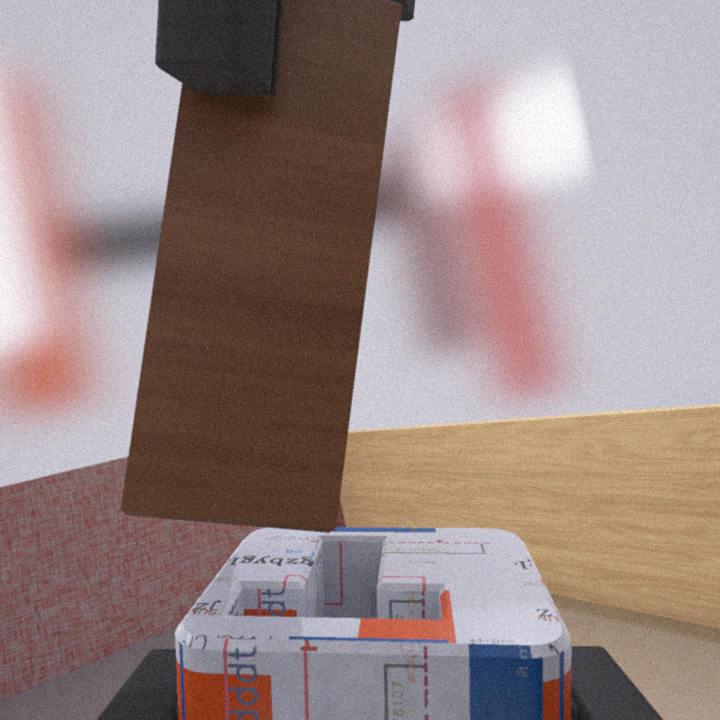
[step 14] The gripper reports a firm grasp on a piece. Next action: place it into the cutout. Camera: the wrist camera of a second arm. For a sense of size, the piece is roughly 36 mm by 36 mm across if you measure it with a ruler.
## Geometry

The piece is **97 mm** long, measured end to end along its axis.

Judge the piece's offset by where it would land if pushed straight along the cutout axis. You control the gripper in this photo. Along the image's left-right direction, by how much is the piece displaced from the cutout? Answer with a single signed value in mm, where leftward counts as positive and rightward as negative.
+20.9 mm

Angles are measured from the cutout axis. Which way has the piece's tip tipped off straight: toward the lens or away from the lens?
Toward the lens, by 5.6°.

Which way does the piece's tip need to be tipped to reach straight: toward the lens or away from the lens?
Away from the lens, by 5.6°.

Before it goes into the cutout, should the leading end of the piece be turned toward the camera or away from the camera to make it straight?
away

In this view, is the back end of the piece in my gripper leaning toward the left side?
No

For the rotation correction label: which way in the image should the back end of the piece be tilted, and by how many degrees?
Left, 9.2°

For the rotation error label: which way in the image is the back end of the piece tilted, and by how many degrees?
Right, 9.2°

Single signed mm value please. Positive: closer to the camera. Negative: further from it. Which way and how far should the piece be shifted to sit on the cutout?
5.7
